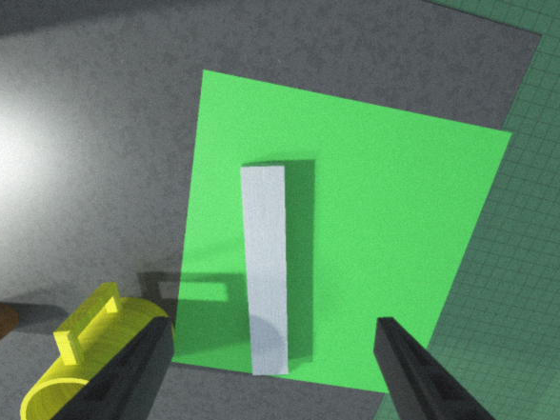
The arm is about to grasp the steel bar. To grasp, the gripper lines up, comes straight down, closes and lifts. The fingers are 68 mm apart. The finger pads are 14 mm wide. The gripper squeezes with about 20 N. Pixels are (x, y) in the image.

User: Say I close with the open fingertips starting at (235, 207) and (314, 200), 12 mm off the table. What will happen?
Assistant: It swings in the fingers, since they grip too far from its center of mass.
